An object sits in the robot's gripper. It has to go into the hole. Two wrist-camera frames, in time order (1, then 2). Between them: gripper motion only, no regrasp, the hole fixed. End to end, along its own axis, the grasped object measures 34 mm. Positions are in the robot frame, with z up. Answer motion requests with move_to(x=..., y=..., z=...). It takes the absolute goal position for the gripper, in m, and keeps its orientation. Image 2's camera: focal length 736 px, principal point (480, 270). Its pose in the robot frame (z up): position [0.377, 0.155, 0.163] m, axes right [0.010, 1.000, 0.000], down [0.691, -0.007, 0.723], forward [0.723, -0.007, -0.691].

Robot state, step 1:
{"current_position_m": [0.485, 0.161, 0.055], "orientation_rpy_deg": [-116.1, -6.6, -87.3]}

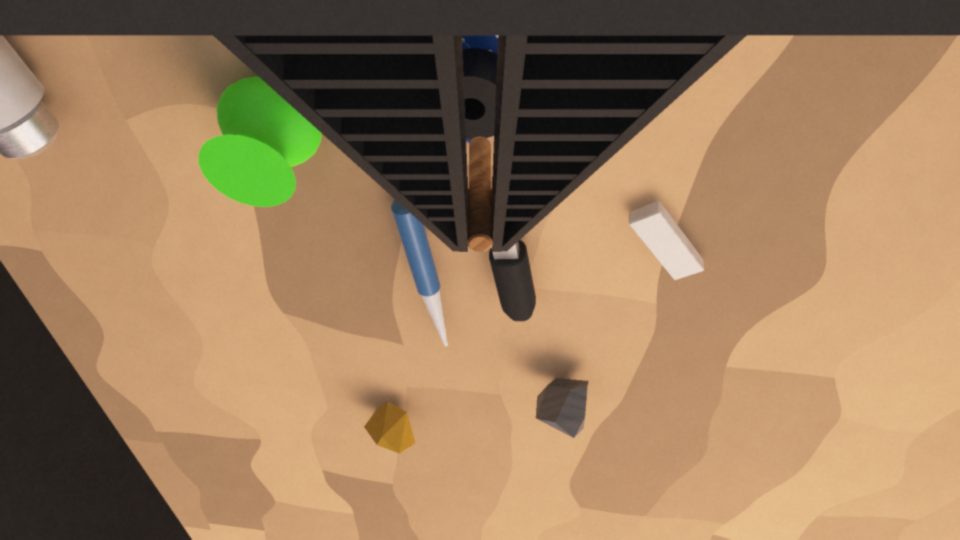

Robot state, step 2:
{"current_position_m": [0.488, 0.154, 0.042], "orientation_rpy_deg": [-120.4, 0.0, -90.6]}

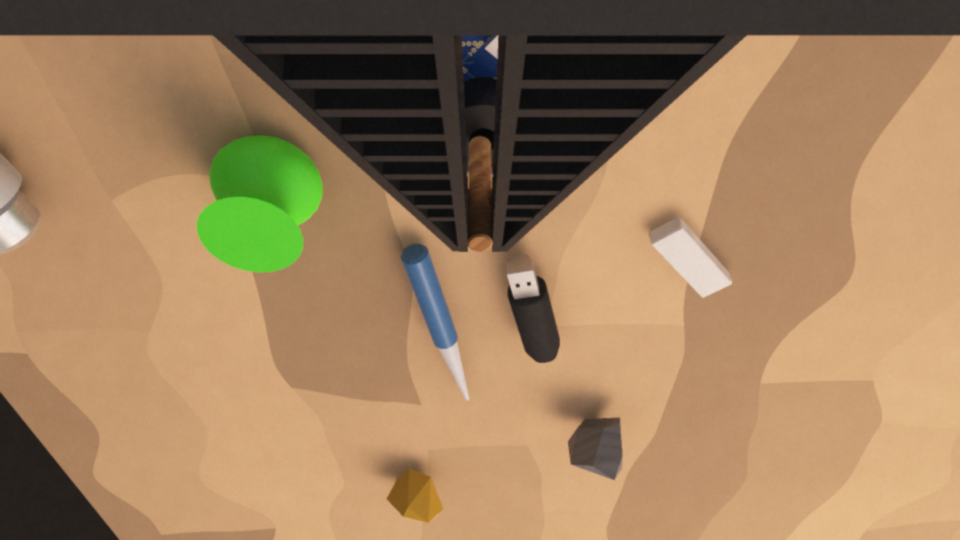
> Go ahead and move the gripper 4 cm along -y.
move_to(x=0.488, y=0.114, z=0.042)
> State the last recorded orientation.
[-120.4, 0.0, -90.6]
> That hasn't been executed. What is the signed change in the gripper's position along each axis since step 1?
[0.003, -0.007, -0.013]
